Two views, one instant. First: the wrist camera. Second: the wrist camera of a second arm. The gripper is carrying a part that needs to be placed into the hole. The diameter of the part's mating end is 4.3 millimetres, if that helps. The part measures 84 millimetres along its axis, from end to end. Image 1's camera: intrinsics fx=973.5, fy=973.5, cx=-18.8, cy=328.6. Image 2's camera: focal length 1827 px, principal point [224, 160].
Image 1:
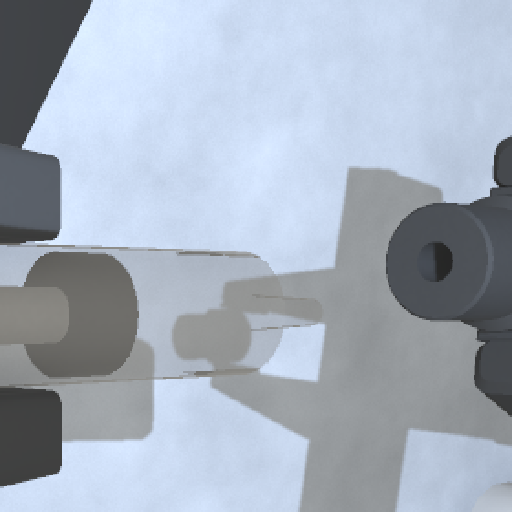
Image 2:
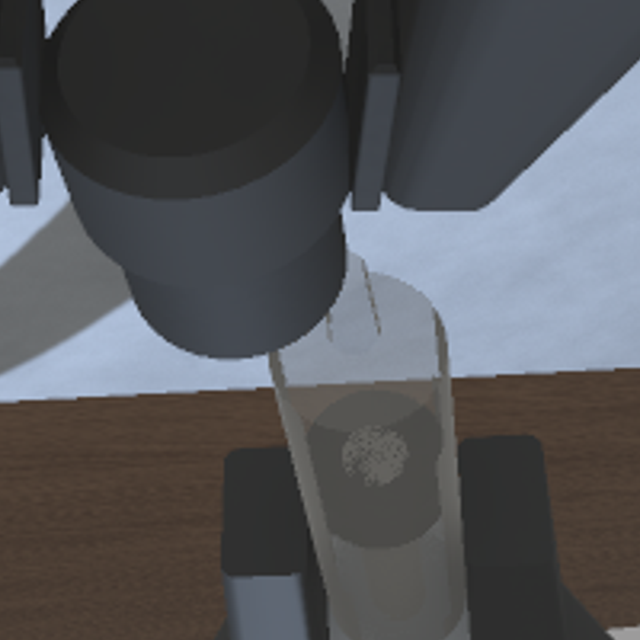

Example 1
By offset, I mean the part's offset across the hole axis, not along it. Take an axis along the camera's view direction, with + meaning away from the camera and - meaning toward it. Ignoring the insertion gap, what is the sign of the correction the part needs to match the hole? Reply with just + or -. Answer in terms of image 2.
-
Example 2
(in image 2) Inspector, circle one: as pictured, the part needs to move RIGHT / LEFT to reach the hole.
Left
